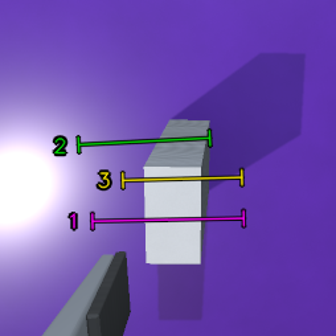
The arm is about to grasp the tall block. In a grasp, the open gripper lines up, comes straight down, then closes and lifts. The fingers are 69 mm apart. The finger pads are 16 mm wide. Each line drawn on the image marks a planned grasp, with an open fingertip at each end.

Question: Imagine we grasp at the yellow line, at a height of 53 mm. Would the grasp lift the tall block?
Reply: Yes
